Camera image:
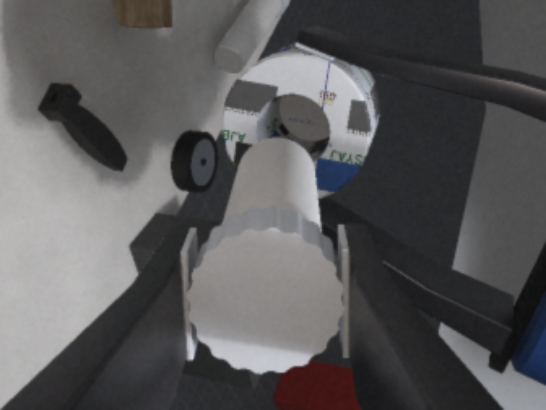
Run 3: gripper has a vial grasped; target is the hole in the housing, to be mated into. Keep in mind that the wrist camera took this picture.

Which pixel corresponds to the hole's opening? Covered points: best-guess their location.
(292, 131)
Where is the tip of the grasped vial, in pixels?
(276, 174)
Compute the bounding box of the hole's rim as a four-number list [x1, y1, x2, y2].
[256, 93, 330, 167]
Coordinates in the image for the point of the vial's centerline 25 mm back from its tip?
(274, 197)
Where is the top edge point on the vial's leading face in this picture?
(276, 140)
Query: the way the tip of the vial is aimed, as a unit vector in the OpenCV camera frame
[-0.01, -0.22, 0.98]
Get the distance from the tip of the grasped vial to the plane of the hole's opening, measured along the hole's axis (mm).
28.6
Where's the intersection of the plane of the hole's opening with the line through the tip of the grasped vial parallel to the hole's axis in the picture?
(292, 153)
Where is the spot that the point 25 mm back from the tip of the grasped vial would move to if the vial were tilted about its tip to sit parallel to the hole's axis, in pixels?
(258, 197)
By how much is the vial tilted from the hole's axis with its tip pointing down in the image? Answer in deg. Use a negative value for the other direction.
1
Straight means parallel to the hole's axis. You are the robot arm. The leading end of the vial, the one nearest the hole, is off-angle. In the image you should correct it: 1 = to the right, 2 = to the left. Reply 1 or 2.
1
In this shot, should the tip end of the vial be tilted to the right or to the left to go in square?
It should be tilted to the right.
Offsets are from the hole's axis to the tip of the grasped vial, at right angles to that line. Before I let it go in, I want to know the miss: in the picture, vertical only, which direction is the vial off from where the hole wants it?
Down
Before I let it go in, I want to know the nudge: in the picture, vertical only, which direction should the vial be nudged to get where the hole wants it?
Up
